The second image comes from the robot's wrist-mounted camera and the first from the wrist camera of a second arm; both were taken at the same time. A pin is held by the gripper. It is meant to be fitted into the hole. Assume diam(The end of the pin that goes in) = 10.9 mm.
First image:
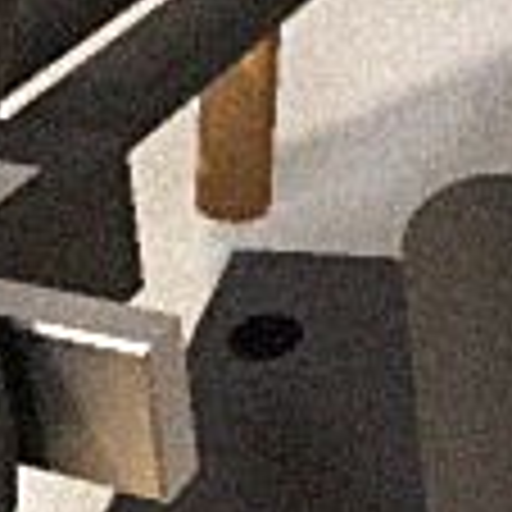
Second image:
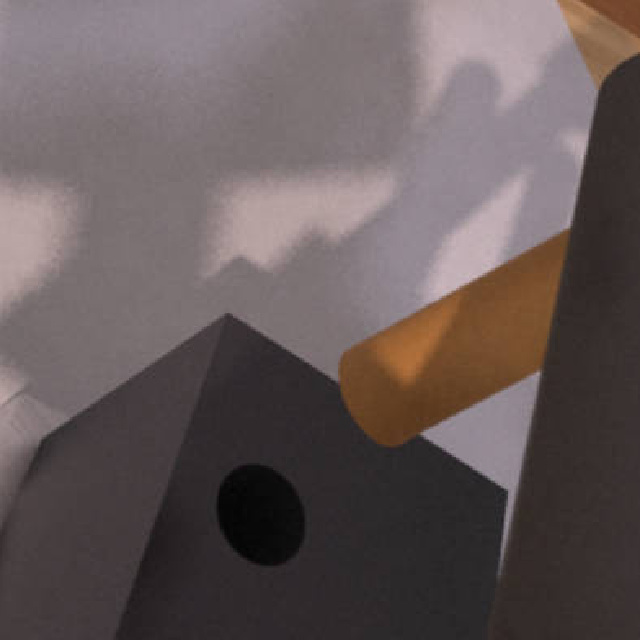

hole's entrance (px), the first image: (265, 336)
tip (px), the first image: (232, 204)
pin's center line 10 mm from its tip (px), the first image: (235, 141)
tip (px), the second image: (374, 396)
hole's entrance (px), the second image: (262, 514)
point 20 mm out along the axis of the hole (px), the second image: (391, 440)
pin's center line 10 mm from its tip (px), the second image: (455, 352)
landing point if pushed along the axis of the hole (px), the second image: (246, 472)
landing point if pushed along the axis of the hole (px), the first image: (251, 319)

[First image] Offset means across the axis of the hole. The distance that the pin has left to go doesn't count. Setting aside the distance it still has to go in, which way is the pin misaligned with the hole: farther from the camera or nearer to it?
Farther

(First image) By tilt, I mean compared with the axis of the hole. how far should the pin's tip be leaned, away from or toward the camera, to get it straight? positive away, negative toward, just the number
+4.1°

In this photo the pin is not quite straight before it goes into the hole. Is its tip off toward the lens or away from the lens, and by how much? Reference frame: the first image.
Toward the lens, 4.1°
